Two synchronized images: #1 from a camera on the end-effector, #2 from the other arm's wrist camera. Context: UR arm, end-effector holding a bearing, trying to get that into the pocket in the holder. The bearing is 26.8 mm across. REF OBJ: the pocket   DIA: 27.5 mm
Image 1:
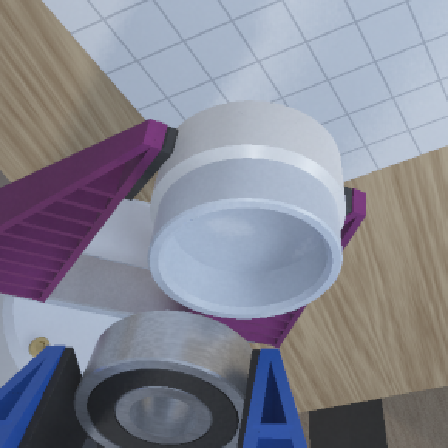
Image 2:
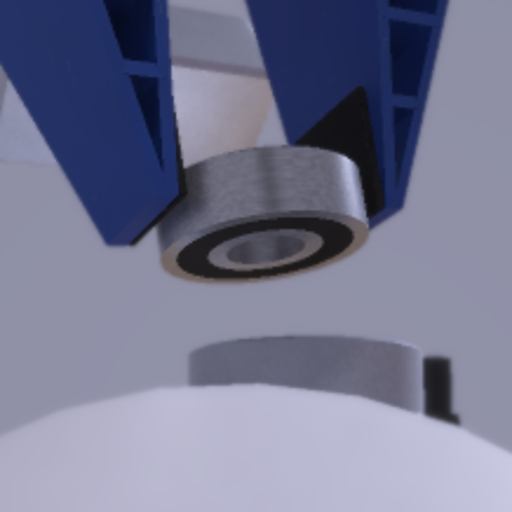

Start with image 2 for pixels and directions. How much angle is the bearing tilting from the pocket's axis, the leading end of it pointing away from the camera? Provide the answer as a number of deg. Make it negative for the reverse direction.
-4

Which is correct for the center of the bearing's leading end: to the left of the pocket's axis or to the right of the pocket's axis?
left

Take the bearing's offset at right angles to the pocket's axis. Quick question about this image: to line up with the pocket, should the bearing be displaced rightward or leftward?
It should be displaced rightward.

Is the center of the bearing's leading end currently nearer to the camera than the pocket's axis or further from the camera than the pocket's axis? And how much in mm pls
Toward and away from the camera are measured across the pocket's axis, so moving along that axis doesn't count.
14.3 mm nearer

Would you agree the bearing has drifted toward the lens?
Yes
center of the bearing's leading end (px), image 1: (177, 366)
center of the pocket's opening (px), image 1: (246, 265)
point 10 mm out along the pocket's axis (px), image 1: (243, 320)
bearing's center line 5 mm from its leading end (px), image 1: (169, 396)
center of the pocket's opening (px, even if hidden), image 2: (305, 354)
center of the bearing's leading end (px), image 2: (265, 250)
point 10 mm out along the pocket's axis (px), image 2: (304, 283)
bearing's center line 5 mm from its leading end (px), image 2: (259, 213)
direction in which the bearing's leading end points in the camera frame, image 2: [0.16, 0.98, -0.11]
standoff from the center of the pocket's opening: 11.2 mm
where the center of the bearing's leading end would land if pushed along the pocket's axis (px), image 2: (266, 338)
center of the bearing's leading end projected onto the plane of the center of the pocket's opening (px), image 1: (186, 303)

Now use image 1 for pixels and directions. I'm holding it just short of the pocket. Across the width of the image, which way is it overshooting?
To the left.

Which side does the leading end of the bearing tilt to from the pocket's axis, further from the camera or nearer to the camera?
further

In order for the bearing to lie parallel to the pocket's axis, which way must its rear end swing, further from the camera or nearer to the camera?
further
